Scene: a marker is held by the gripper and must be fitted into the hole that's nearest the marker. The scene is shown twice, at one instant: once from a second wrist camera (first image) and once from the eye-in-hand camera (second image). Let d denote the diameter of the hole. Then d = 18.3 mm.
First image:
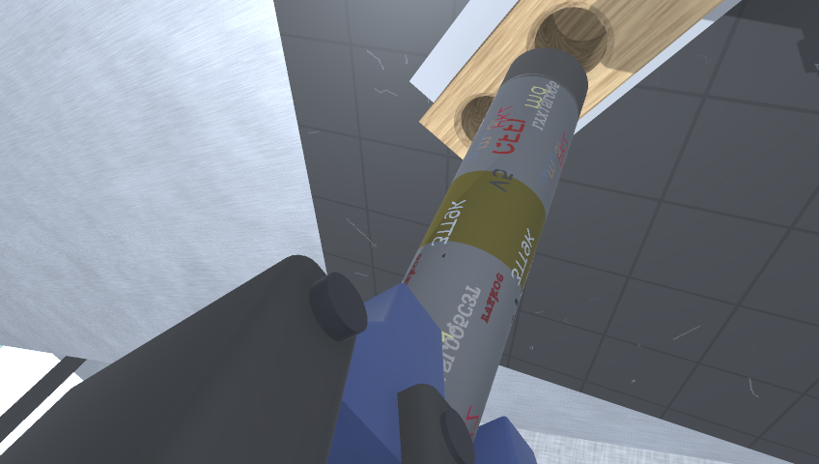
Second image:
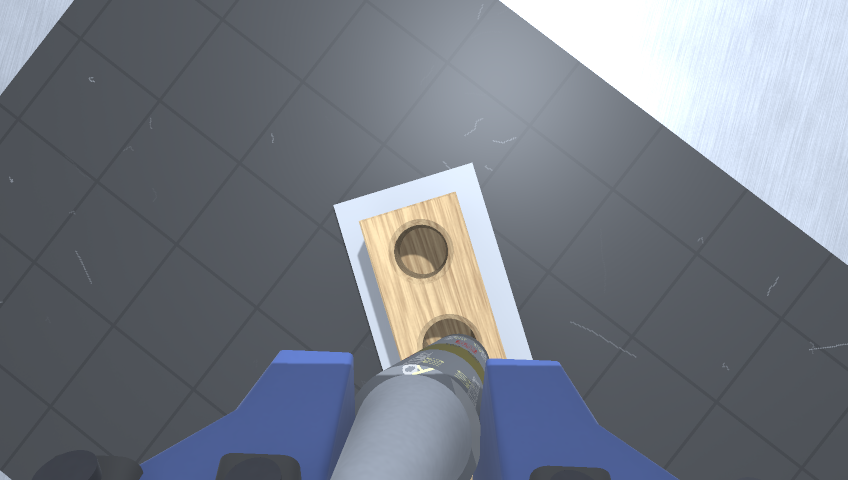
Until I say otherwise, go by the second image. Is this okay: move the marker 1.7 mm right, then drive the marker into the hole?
Not yet. That move goes the wrong way. Tilt the marker's tail end 7.1° right and 6.9° down in the image, pivoting on its leading end. Shift the marker 1.7 mm left. Then push it straight in.
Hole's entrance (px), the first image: (568, 46)
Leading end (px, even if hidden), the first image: (546, 82)
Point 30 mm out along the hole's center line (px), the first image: (546, 97)
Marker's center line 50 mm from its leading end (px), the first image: (475, 255)
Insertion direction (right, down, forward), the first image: [0.38, -0.63, 0.68]
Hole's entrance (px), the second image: (449, 346)
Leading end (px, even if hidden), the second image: (458, 365)
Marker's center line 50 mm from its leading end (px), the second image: (437, 396)
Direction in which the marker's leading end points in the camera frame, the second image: [0.14, 0.13, 0.98]
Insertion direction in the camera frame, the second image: [0.02, 0.01, 1.00]
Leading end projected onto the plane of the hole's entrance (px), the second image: (454, 347)
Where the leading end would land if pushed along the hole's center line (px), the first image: (565, 40)
